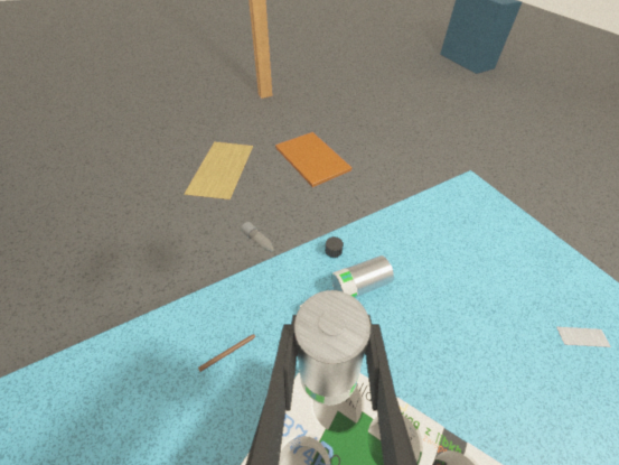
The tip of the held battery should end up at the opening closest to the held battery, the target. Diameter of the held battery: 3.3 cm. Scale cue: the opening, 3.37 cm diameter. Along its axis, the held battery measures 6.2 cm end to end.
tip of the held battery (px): [329, 372]
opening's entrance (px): [337, 402]
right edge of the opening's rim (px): [362, 402]
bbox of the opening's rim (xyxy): [312, 375, 362, 431]
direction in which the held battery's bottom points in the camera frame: [-0.03, 0.71, 0.70]
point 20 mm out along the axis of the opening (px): [340, 393]
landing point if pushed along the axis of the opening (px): [324, 399]
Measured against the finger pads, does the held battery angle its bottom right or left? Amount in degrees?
left, 2 degrees
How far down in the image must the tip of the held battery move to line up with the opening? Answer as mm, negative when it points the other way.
1.7
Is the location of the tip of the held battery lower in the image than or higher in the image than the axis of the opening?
higher
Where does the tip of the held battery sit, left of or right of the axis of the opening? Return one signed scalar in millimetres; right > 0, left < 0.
-8.9
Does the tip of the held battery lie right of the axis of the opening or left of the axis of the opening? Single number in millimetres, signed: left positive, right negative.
8.9
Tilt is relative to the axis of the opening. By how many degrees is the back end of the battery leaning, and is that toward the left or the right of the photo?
2°, toward the left.
